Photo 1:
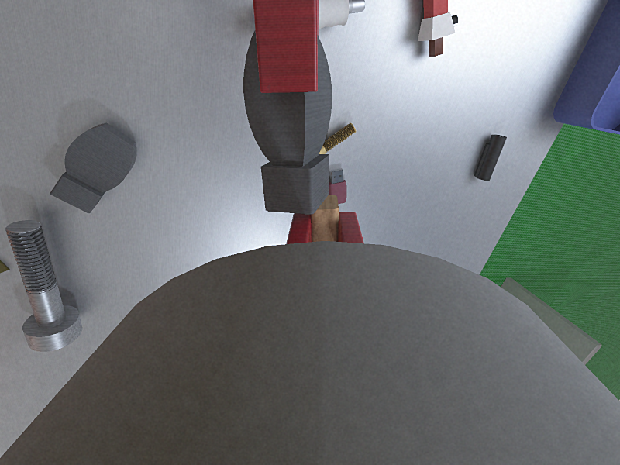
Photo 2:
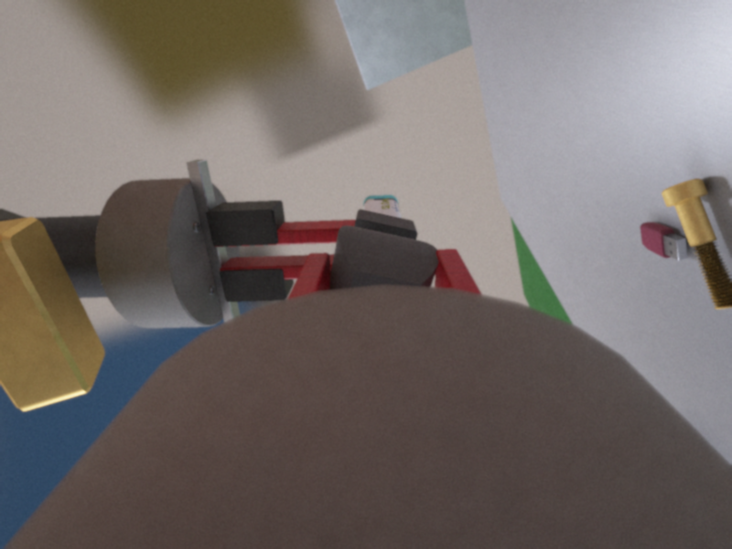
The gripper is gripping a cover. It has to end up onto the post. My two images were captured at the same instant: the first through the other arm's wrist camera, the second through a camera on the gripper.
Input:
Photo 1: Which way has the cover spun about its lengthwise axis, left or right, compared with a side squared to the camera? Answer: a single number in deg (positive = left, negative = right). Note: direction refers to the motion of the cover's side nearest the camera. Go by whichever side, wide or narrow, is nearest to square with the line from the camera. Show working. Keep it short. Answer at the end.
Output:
Across its leading end, its midline runs from (277, 200) to (322, 203)
Square to the camera, that would run from (275, 203) to (323, 200)
So it's rolled about 20° left
Final answer: 20
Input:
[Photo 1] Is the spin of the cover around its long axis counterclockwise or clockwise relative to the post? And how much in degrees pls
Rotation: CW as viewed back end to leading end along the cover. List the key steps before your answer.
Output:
Across its leading end, its midline runs from (277, 200) to (322, 203)
Matched to the post, that would run from (275, 202) to (323, 201)
So it's rolled about 15° clockwise
Final answer: 15° clockwise
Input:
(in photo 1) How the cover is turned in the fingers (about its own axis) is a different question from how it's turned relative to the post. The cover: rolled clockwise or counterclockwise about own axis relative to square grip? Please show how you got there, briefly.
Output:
Across its leading end, its midline runs from (277, 200) to (322, 203)
Square in the fingers, that would run from (275, 202) to (323, 201)
So it's rolled about 15° clockwise
Final answer: Clockwise
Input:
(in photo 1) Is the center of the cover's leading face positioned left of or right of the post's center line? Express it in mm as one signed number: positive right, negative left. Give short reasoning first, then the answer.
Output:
Leading end at (299, 201), post at (324, 201)
Gap along the axis ≈ 0.3 mm
Pushed straight on, it lands at (299, 202)
Its miss has a component of 25.0 px left
Scale that way ≈ 2.37 px/mm
Offset = 25.0 / 2.37 = 10.5 mm
Final answer: -10.5
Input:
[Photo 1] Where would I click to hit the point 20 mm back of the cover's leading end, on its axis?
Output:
(296, 153)
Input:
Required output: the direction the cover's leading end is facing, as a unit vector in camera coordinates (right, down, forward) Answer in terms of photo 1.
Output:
[0.04, 0.91, 0.42]
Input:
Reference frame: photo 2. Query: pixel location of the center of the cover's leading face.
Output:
(381, 235)
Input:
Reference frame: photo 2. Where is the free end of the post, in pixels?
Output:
(382, 255)
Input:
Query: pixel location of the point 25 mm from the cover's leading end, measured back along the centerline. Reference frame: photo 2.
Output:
(382, 253)
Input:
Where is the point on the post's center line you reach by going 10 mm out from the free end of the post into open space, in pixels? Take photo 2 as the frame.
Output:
(382, 263)
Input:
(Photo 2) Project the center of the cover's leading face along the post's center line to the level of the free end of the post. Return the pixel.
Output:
(381, 234)
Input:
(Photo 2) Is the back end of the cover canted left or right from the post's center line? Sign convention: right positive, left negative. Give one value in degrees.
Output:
0
